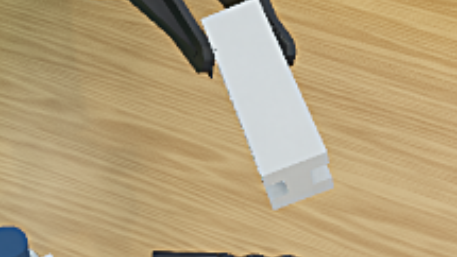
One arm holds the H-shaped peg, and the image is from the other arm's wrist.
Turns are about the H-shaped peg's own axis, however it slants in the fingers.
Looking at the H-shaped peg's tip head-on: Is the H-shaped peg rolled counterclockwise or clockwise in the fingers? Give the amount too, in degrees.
26° counterclockwise
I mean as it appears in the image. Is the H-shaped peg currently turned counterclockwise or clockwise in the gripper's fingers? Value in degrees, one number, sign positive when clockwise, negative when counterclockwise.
-26
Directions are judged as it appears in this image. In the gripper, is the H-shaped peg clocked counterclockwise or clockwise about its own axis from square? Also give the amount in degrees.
26° counterclockwise
